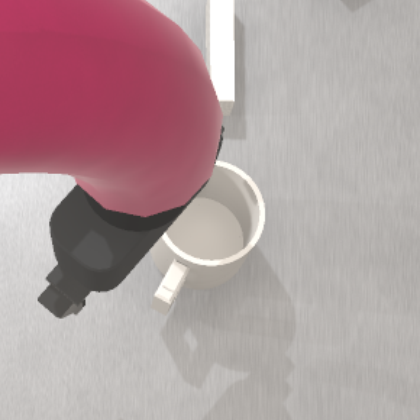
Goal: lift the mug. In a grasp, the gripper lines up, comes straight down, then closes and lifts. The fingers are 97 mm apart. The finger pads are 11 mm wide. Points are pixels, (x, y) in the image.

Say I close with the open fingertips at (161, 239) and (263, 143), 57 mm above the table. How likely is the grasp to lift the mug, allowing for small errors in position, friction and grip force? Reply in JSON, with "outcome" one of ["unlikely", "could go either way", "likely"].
{"outcome": "unlikely"}
